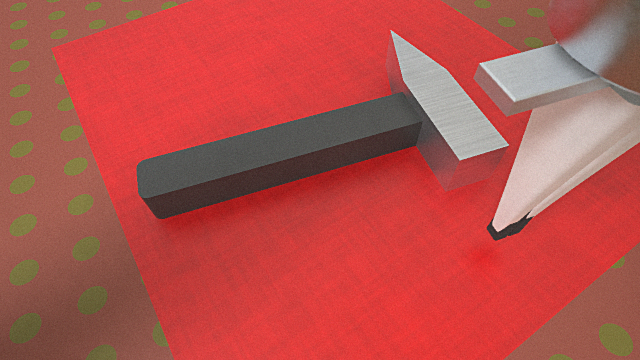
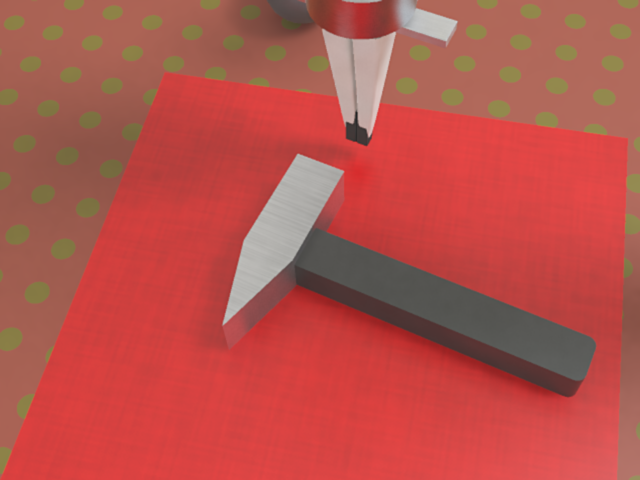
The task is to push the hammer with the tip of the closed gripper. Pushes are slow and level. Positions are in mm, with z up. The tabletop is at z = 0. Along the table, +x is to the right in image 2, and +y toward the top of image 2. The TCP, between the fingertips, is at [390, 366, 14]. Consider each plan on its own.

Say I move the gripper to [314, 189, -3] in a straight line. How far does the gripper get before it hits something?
About 33 mm

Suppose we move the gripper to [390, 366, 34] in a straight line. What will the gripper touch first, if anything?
Nothing

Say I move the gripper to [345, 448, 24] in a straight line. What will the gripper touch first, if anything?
Nothing
